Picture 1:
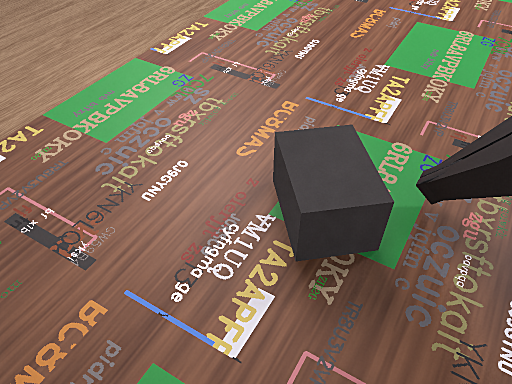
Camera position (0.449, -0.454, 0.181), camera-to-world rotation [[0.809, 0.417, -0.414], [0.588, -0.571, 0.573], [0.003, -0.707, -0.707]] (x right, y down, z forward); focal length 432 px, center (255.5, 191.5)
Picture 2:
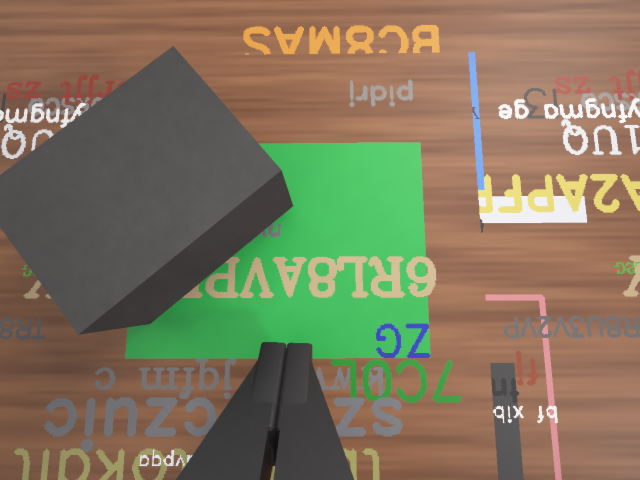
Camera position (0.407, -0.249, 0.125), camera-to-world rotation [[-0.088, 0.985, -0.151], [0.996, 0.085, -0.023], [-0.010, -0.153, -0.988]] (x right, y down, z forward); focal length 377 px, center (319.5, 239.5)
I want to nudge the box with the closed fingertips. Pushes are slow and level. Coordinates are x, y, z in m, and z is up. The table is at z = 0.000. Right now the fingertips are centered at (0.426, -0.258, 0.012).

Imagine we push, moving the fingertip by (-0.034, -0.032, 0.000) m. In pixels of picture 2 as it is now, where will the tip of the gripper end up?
(194, 236)

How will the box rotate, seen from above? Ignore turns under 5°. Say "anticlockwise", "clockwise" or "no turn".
no turn
